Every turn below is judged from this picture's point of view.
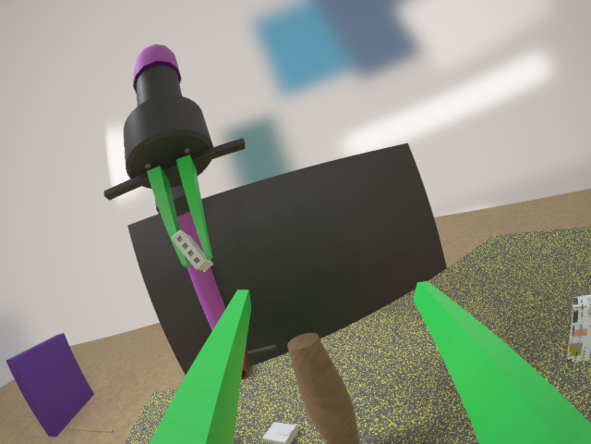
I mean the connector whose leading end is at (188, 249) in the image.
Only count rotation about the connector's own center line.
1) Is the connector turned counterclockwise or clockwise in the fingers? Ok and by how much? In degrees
Counterclockwise, 20 degrees

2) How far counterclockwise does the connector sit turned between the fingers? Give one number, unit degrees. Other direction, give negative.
20
